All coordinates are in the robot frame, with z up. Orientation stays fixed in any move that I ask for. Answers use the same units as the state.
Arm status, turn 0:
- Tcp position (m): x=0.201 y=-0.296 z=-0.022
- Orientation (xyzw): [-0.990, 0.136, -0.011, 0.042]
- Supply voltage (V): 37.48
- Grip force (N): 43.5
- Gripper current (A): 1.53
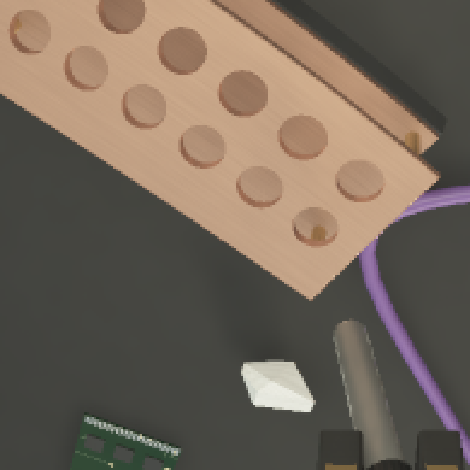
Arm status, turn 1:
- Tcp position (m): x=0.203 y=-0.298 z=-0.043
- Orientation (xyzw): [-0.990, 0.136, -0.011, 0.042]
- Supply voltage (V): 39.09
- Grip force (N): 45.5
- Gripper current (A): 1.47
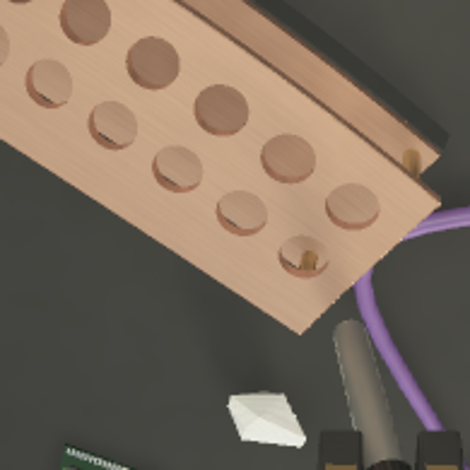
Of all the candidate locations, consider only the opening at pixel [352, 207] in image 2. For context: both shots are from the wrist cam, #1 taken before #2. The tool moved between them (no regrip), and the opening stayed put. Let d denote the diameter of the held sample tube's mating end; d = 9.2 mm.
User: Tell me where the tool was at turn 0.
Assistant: x=0.201 y=-0.296 z=-0.022
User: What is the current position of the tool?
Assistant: x=0.203 y=-0.298 z=-0.043
